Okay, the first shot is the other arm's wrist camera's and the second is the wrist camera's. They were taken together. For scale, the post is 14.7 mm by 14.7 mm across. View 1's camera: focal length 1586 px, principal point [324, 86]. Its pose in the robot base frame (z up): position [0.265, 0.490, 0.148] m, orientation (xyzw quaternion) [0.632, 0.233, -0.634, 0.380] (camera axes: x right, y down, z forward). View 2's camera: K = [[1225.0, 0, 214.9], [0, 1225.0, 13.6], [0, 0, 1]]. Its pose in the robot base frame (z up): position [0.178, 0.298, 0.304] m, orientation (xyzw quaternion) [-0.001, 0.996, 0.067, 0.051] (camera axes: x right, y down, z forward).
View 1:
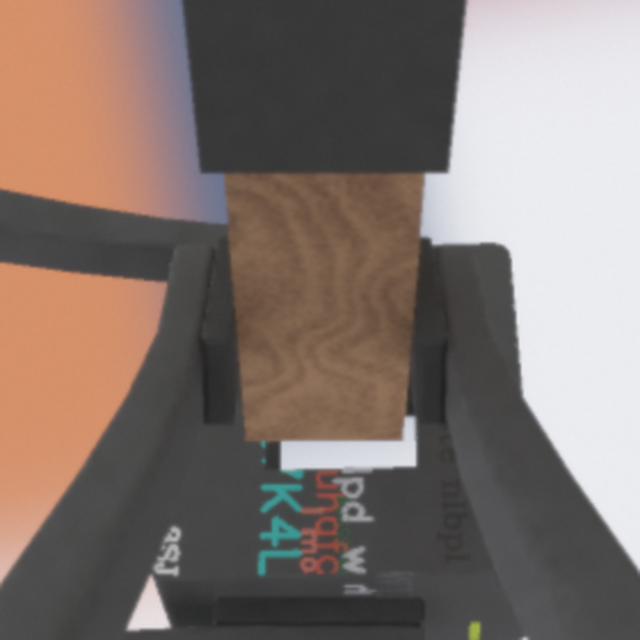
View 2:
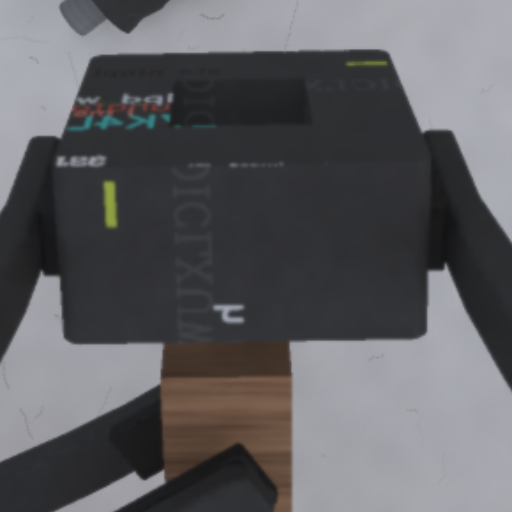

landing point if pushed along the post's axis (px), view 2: [244, 331]
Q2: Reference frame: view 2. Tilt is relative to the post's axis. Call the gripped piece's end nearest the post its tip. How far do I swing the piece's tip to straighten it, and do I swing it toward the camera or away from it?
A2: 3°, away from the camera
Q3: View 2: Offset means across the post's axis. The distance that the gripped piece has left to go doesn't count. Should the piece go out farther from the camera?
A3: No
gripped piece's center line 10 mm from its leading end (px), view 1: [344, 443]
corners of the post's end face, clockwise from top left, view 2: [166, 306], [286, 305], [292, 376], [160, 378]
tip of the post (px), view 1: [324, 371]
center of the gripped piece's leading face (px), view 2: [243, 259]
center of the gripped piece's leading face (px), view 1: [340, 398]
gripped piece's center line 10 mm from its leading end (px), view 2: [241, 178]
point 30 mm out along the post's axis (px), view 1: [324, 502]
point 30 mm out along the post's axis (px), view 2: [220, 102]
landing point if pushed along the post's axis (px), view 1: [341, 351]
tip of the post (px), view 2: [226, 339]
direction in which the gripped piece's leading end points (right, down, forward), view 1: [-0.05, -0.63, -0.78]
